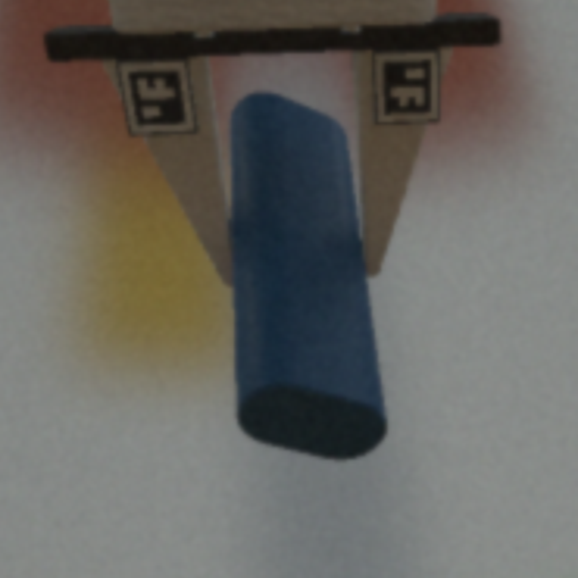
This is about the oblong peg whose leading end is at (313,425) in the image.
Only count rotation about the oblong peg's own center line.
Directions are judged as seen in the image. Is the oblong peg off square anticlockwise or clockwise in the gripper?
clockwise

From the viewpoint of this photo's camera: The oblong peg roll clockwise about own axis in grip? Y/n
yes

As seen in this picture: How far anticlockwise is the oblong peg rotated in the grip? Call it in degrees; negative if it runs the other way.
-26

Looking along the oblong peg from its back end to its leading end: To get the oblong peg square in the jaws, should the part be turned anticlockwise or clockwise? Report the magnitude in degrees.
26 deg clockwise
